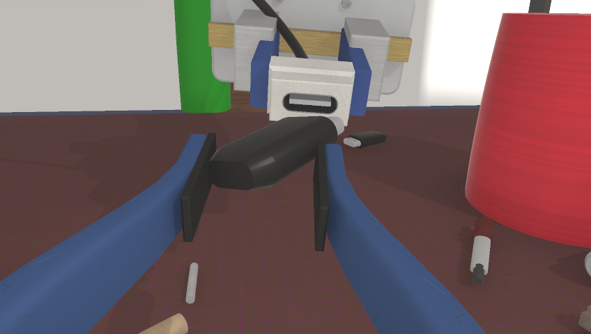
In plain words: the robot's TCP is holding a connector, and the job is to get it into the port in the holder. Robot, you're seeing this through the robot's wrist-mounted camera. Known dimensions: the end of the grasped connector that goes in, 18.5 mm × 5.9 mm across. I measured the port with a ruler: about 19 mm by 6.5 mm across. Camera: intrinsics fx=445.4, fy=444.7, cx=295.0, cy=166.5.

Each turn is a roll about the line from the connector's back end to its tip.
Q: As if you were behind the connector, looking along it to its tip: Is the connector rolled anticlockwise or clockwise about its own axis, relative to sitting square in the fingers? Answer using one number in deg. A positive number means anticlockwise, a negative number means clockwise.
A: +18
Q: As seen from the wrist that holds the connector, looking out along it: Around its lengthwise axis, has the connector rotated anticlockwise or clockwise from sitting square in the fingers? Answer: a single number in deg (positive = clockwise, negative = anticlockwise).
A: -18
